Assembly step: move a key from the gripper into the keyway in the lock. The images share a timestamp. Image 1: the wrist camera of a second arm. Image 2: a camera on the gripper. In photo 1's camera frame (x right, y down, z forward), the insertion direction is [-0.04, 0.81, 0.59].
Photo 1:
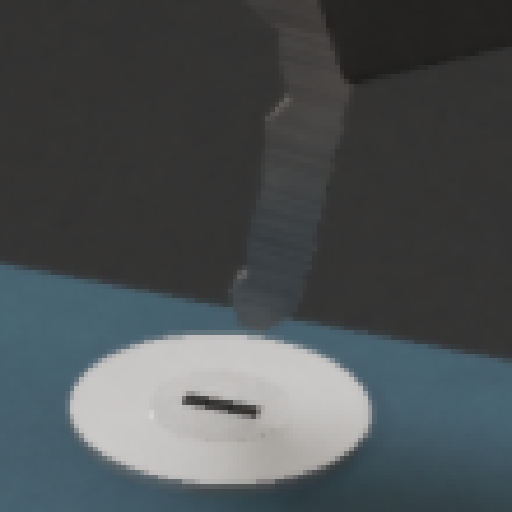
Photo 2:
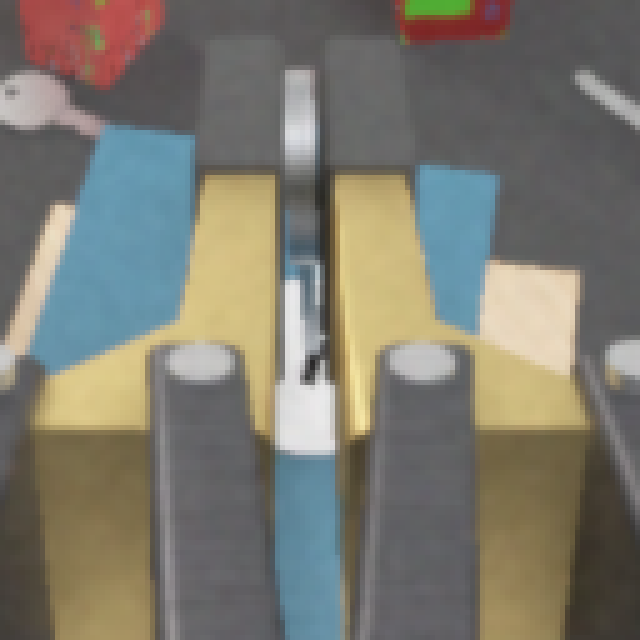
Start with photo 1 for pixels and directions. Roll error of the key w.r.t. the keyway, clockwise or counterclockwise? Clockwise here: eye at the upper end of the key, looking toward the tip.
Counterclockwise

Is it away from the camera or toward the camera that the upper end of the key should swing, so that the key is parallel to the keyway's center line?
Away

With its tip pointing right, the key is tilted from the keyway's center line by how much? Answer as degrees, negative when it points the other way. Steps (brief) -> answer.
Tip at [253, 324]
20 mm back along its center line: [298, 127]
If it were straight, that would be at [259, 115]
The difference has a component of 38.5 px right
At about 11.71 px/mm, that's 38.5 / 11.71 = 3.3 mm
Its upper end leans asin(3.3 / 20) = 9° that way, so its tip points left
=> -9
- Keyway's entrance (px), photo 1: [220, 406]
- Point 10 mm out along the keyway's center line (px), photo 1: [223, 308]
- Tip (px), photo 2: [311, 338]
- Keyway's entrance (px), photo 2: [311, 362]
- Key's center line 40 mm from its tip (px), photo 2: [301, 158]
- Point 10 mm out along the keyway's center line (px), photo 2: [313, 314]
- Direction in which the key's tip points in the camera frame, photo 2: [0.04, 0.55, 0.84]
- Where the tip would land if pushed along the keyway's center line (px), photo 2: [310, 380]
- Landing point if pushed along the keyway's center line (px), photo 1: [250, 410]

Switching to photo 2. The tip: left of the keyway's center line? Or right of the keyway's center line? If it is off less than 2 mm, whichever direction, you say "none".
none
